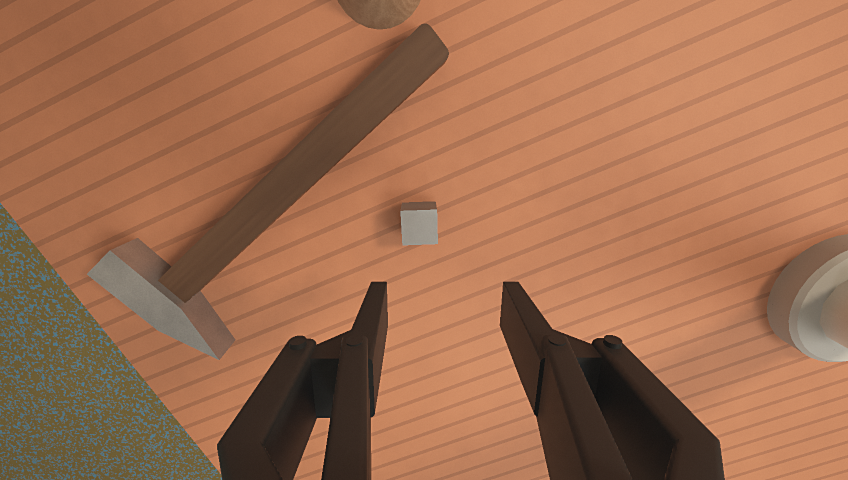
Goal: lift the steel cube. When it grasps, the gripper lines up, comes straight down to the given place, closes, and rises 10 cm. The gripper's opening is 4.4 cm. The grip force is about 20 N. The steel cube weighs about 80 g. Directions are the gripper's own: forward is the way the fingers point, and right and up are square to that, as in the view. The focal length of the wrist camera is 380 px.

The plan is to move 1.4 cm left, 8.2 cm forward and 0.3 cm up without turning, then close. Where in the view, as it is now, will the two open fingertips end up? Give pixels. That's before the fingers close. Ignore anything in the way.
[374, 232] and [449, 232]

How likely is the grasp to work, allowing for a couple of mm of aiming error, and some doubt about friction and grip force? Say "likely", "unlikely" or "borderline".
unlikely

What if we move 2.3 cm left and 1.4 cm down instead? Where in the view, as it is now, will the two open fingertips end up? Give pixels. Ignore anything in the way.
[329, 335] and [440, 335]

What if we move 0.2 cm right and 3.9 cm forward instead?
[397, 265] and [488, 265]

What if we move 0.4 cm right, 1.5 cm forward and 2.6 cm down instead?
[399, 340] and [498, 339]

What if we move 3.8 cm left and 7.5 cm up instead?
[262, 94] and [399, 95]

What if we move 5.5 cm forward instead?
[395, 254] and [479, 254]

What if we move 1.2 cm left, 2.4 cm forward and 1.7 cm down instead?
[366, 312] and [462, 311]

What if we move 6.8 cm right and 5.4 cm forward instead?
[525, 254] and [609, 254]

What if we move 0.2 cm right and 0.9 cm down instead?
[392, 325] and [503, 325]
